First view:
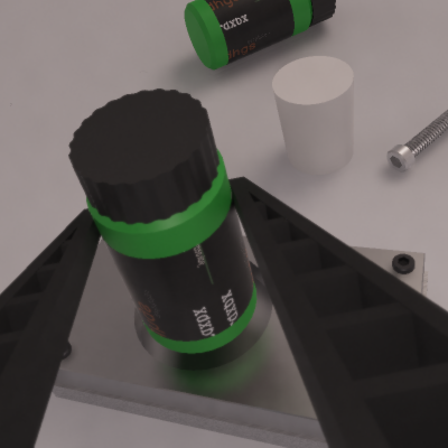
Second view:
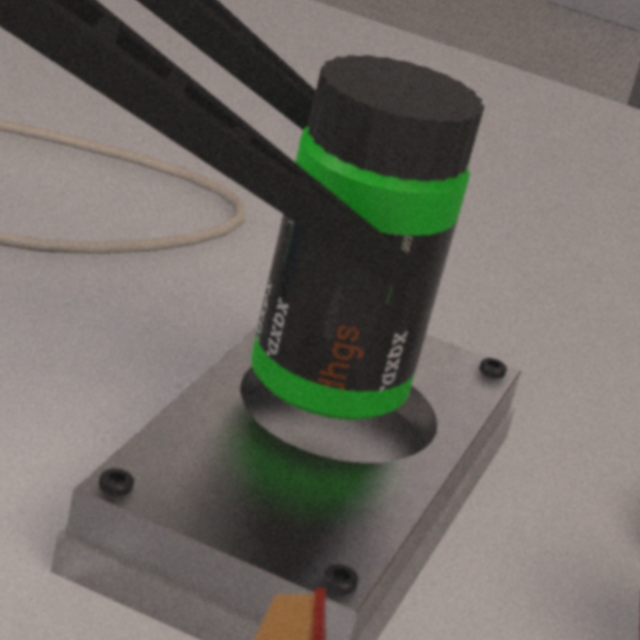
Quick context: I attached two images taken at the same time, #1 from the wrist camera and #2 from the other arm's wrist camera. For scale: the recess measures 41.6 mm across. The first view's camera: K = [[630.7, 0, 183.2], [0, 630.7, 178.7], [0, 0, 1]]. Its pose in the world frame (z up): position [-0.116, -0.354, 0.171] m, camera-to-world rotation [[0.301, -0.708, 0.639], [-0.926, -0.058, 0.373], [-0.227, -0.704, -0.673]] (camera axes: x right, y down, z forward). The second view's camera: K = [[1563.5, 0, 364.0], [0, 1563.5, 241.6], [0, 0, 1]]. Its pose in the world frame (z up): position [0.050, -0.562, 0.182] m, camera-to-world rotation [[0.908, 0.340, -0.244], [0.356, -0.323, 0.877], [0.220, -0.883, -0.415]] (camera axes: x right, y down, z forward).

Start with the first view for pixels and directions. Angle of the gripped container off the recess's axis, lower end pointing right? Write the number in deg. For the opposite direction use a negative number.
0

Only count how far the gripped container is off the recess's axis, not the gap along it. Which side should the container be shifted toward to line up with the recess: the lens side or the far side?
the far side

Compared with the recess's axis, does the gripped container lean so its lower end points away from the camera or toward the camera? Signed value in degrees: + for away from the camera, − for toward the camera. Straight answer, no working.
0

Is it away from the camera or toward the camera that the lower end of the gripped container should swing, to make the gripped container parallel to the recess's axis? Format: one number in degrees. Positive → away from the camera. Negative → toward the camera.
0
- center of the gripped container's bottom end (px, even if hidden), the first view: [200, 304]
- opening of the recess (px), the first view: [202, 305]
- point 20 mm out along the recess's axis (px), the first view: [186, 264]
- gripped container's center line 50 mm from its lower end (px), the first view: [155, 181]
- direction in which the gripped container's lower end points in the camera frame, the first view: [0.23, 0.71, 0.67]
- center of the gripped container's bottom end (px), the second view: [328, 379]
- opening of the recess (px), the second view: [339, 403]
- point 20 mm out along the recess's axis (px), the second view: [360, 320]
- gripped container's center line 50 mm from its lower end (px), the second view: [384, 158]
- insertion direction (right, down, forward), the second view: [-0.22, 0.88, 0.41]
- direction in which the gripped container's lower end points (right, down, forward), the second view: [-0.22, 0.88, 0.42]
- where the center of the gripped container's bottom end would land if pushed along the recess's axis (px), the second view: [323, 401]
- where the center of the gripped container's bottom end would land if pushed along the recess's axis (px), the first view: [203, 315]

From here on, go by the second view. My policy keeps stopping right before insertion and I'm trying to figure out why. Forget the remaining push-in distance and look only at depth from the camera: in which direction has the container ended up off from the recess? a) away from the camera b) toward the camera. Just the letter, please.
b

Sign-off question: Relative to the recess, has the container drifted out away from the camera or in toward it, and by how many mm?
In toward the camera, 0.6 mm
